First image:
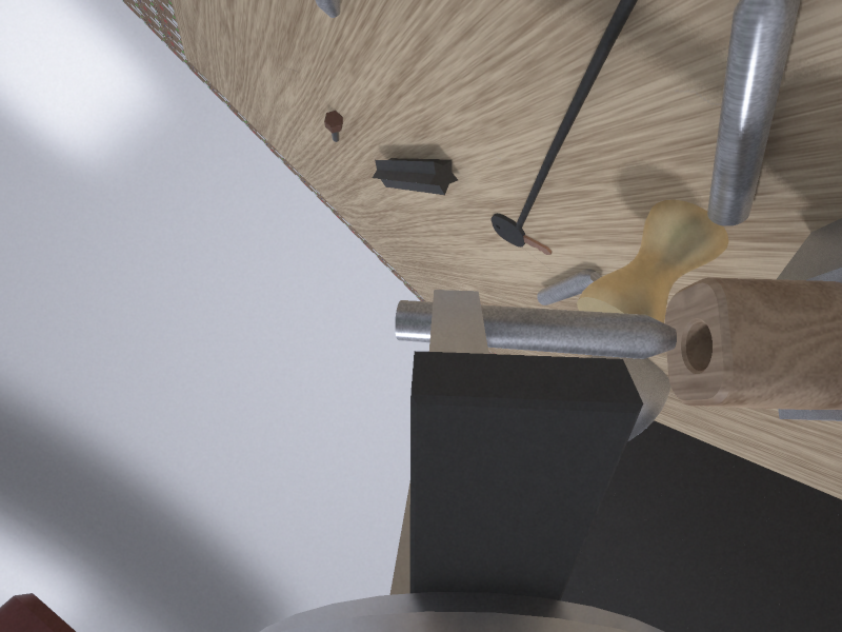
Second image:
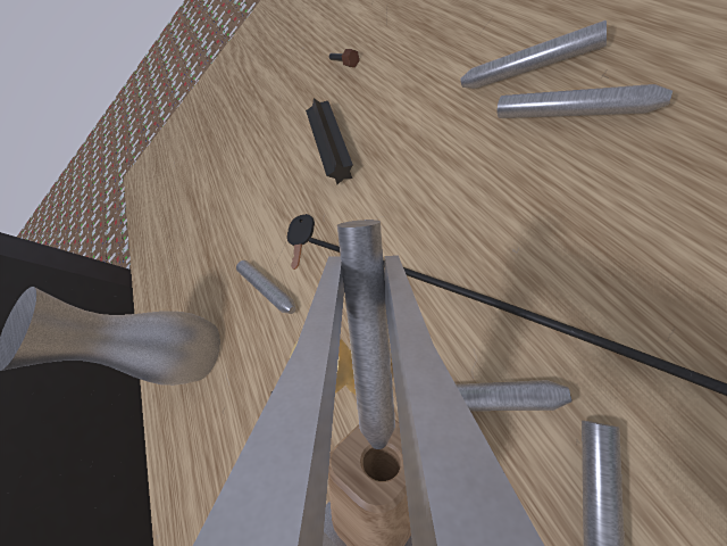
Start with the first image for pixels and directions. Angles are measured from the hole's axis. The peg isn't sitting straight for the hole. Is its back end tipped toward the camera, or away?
Away

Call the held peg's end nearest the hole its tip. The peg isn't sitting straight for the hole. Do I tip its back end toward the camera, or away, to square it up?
Toward

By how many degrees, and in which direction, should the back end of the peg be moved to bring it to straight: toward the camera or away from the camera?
10°, toward the camera

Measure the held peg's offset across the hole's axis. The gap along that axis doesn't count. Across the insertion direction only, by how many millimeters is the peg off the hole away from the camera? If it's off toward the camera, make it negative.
+3.8 mm

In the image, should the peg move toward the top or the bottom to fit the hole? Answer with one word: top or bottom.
bottom

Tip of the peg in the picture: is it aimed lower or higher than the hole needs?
lower
